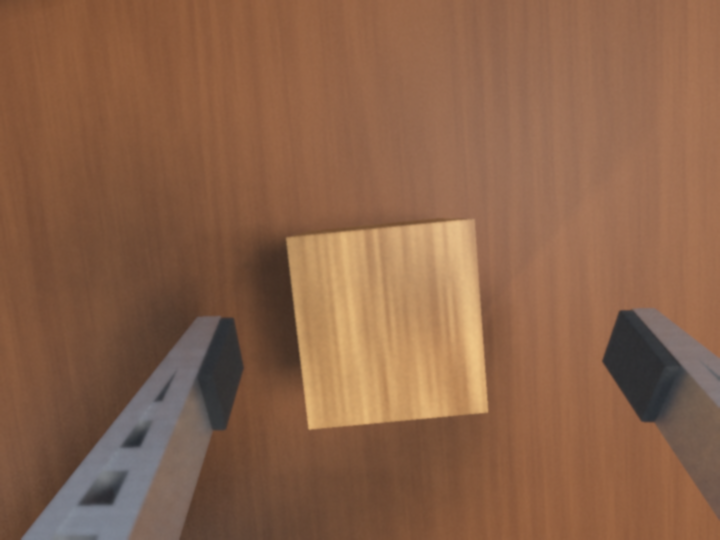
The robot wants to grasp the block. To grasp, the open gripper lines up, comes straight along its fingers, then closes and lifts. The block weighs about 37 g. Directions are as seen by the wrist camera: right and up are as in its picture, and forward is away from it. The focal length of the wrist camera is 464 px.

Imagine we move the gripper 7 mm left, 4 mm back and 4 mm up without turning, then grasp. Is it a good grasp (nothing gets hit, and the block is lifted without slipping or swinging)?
No
